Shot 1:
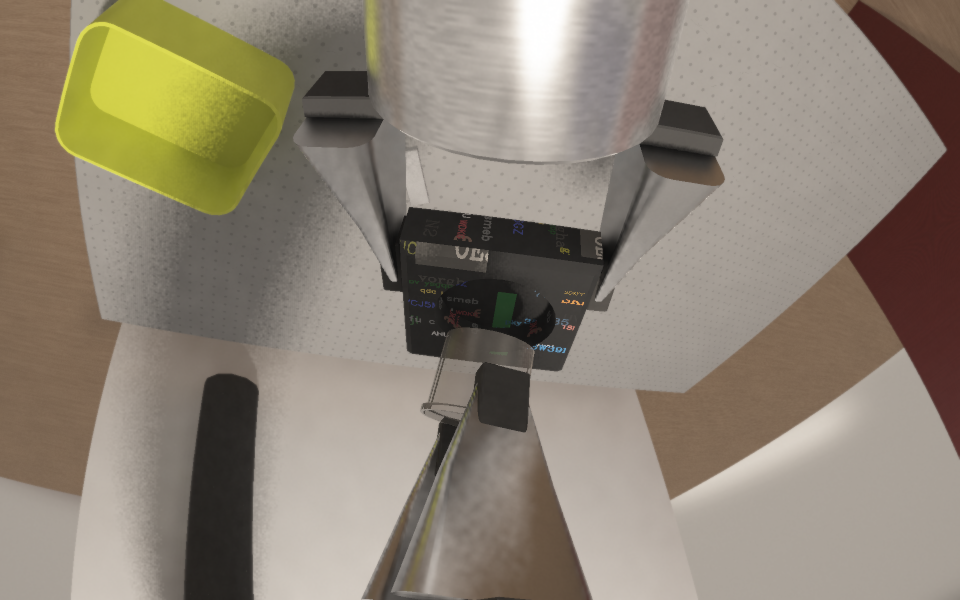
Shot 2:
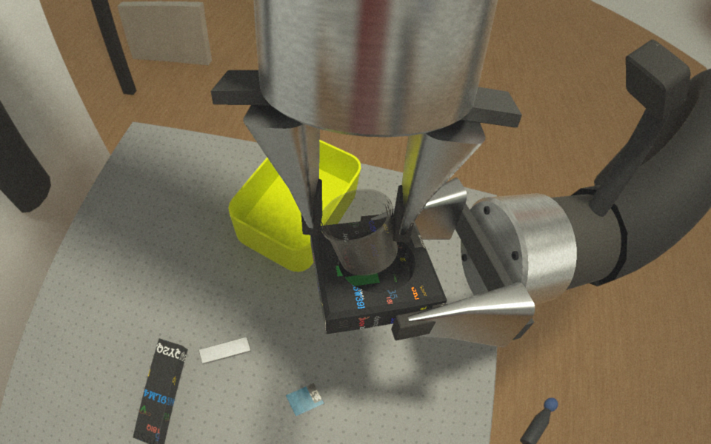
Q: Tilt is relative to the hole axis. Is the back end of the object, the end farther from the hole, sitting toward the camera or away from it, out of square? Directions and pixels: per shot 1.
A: Away from it

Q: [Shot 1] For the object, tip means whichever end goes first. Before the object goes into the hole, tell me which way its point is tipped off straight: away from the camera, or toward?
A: Toward

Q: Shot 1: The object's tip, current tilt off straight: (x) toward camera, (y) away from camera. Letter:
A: x

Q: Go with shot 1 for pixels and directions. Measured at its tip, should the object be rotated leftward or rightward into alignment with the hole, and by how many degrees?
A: Leftward, 6°

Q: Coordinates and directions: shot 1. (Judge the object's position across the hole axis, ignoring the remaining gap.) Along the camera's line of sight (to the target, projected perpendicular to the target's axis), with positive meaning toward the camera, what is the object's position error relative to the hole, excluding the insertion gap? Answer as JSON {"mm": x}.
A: {"mm": -4.6}
